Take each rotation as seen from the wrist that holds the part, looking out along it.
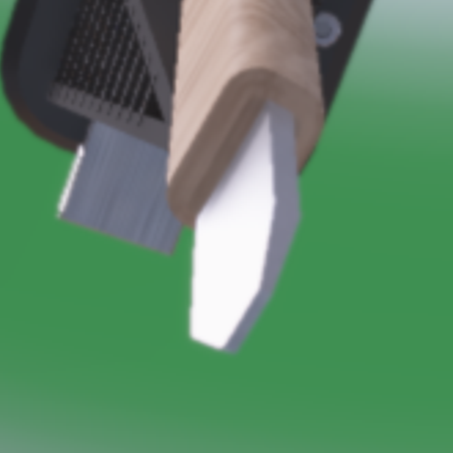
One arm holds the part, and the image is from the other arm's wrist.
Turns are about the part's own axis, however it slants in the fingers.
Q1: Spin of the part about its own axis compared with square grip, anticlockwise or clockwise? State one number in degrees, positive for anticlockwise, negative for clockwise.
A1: 9
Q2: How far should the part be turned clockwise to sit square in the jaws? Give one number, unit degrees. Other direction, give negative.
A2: 9
